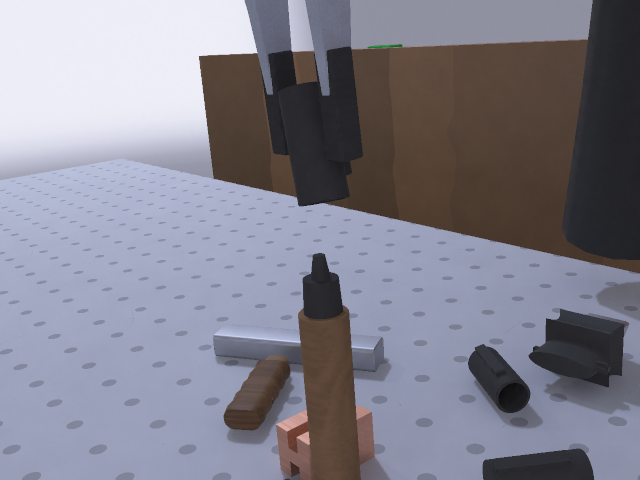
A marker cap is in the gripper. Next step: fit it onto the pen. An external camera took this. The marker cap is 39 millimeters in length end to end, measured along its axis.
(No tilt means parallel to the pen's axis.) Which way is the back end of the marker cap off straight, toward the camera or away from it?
Away from the camera, by 16°.
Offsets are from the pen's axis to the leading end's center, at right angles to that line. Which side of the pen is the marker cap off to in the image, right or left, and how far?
Right, 3.3 mm
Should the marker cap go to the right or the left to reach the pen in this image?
The left
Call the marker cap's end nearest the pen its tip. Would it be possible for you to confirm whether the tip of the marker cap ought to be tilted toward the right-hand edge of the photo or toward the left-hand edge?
It ought to be tilted toward the left-hand edge.
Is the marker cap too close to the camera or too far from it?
Too far
